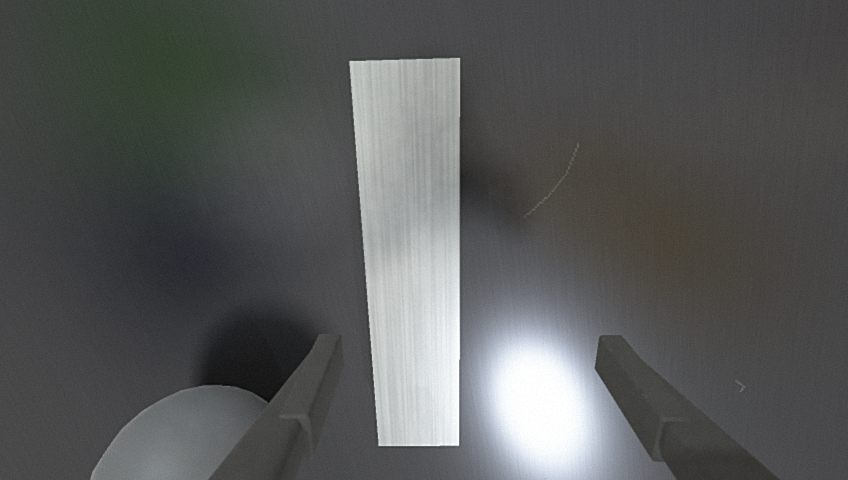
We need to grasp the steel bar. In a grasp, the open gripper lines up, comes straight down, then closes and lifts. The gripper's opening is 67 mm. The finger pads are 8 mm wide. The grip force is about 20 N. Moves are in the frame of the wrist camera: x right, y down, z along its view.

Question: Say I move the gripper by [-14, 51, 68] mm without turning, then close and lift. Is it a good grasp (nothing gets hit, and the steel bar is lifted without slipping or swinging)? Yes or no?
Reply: No

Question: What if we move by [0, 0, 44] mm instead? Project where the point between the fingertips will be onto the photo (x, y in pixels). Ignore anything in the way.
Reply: [455, 319]

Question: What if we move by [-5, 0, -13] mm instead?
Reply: [455, 366]

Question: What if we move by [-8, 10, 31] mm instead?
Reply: [436, 355]
